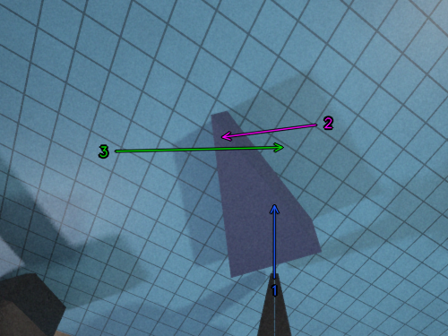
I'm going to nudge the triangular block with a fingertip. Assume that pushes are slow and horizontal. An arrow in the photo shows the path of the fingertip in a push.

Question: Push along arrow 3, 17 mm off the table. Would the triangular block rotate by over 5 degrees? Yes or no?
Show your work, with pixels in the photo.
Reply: The push goes from (116, 151) to (282, 147).
In the photo, it goes mostly right.
The center of mass is at (259, 208).
The push's line passes above the center of mass.
Pushing right, above the center of mass, turns it clockwise.
Answer: Yes
